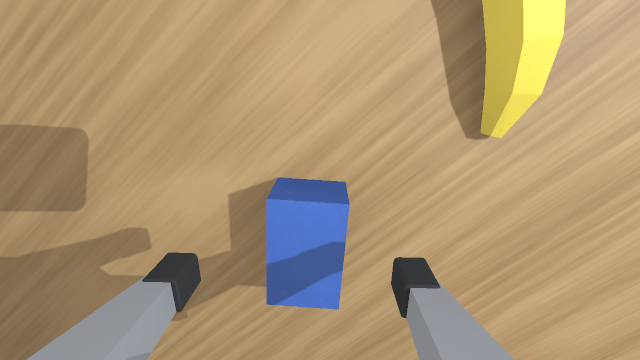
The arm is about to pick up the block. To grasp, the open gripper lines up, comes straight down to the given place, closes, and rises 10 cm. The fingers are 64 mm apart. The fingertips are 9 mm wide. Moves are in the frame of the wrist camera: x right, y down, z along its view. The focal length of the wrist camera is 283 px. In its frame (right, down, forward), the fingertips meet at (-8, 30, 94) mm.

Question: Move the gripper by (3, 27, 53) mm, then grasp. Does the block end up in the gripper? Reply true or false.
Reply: false
